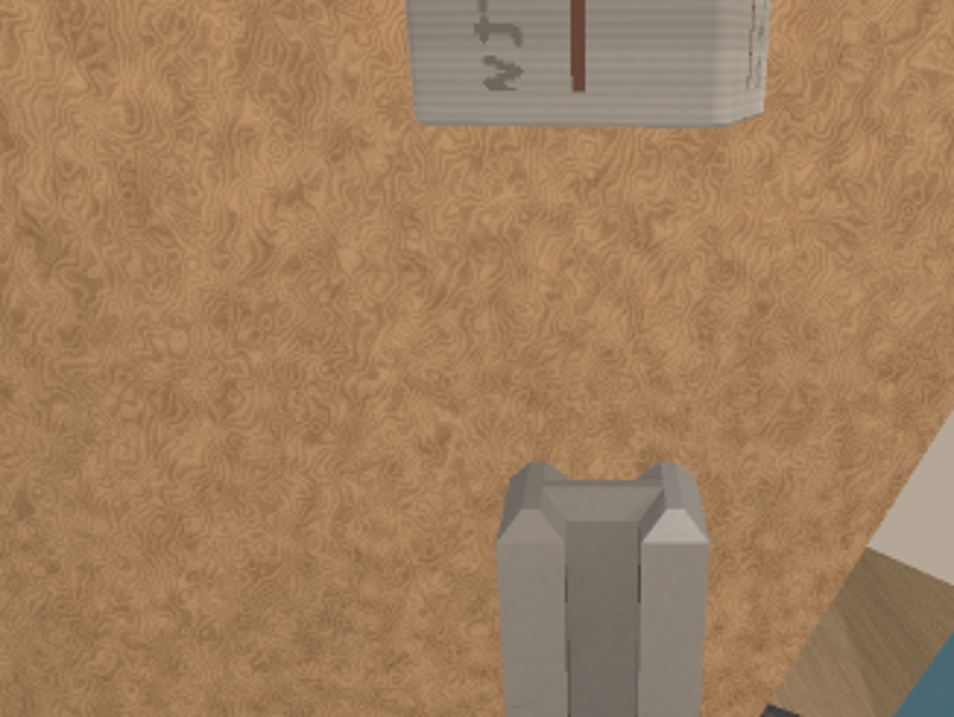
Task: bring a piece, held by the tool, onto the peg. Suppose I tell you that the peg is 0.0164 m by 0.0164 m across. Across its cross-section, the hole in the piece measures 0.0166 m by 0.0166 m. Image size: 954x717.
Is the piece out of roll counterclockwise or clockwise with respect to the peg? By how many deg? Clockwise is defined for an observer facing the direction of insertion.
clockwise, 13°
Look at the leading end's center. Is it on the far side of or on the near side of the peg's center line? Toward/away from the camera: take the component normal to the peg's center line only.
far side
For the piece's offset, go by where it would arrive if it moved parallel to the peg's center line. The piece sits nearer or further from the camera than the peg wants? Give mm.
Further, 4 mm.
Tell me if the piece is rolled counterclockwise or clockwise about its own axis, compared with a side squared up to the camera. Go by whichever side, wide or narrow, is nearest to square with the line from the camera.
clockwise
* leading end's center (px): (600, 119)
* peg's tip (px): (602, 484)
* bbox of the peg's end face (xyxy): [521, 461, 682, 509]
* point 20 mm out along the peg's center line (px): (602, 196)
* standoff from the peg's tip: 24 mm
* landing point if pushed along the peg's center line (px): (601, 467)
